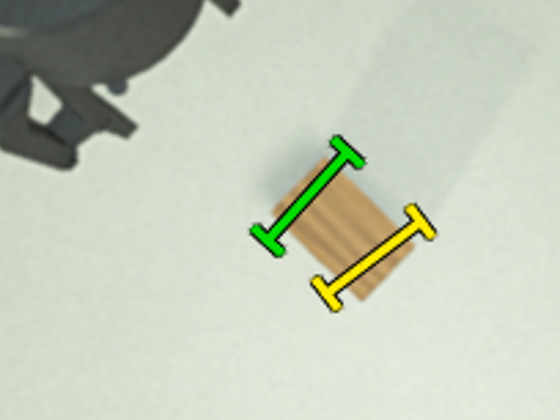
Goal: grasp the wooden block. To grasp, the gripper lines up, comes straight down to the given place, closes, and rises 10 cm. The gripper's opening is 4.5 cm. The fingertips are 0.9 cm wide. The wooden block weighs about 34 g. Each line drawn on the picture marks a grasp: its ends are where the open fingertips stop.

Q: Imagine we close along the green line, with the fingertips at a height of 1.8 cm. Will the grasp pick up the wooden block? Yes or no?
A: Yes
